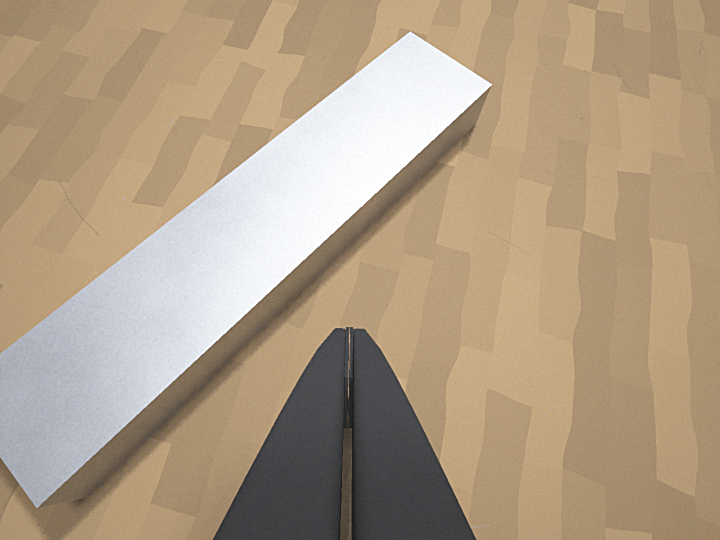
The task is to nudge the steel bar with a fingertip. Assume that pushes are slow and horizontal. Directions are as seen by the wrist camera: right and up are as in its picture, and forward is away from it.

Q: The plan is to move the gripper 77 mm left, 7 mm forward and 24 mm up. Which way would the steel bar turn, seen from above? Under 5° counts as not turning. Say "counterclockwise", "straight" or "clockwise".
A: clockwise
